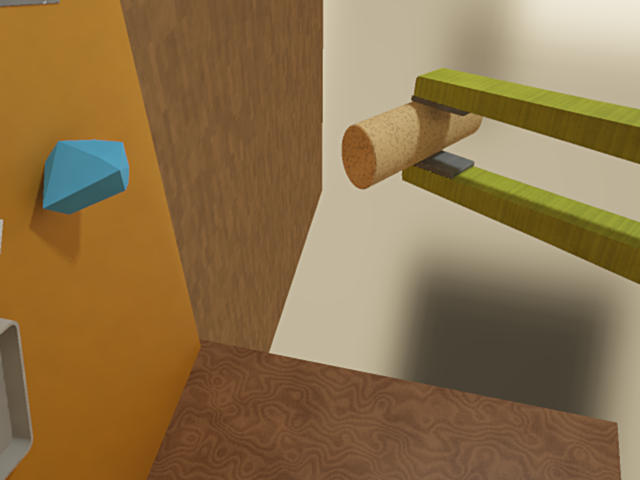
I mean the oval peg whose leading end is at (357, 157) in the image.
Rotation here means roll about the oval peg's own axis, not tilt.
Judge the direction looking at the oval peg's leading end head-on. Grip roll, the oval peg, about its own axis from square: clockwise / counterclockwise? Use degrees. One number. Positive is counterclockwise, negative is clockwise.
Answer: 14
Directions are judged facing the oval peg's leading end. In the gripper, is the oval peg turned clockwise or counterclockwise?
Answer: counterclockwise
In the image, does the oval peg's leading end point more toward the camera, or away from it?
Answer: toward
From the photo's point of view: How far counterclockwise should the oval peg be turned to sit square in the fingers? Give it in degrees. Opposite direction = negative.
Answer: -14
